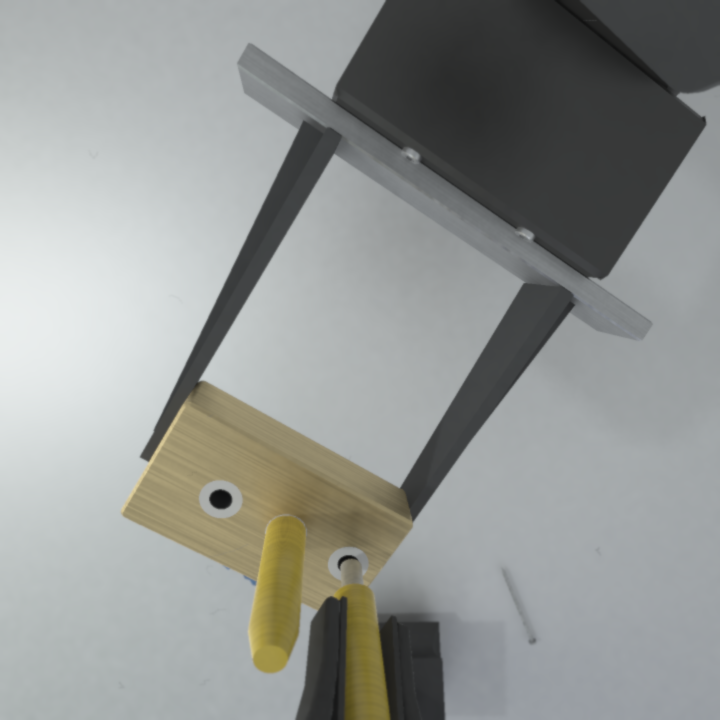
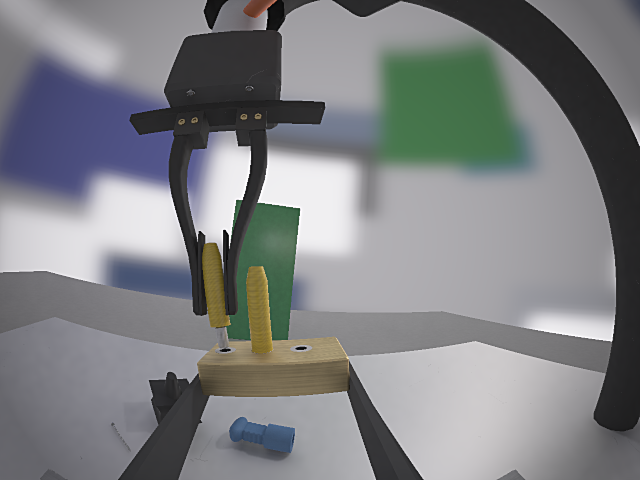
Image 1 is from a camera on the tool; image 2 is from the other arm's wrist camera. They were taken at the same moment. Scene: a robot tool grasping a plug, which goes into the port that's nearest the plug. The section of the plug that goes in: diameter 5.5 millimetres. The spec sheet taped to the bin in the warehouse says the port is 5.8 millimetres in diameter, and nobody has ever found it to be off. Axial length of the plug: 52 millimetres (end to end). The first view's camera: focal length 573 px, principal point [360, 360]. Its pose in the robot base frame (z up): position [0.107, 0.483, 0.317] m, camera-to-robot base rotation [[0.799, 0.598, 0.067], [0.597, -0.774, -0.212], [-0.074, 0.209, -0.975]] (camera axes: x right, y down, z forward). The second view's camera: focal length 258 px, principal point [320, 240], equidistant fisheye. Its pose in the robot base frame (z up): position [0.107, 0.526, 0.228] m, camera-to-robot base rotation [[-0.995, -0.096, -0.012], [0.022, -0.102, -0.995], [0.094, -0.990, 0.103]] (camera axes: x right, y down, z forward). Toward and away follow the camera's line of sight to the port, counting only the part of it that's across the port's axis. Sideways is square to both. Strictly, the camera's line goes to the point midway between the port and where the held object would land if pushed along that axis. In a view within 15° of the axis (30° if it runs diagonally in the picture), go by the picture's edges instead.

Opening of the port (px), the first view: [348, 564]
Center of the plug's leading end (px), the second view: [224, 347]
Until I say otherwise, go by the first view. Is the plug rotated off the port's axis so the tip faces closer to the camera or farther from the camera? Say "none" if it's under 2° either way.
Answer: Closer
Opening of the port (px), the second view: [225, 350]
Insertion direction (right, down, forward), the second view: [0.06, 0.99, -0.10]
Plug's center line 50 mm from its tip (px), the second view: [210, 247]
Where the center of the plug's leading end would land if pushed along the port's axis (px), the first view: [350, 560]
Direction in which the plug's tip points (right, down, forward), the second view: [0.16, 0.97, -0.19]
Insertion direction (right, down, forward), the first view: [-0.05, -0.30, 0.95]
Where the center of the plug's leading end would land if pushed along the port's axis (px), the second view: [224, 350]
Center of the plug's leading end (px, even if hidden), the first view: [350, 564]
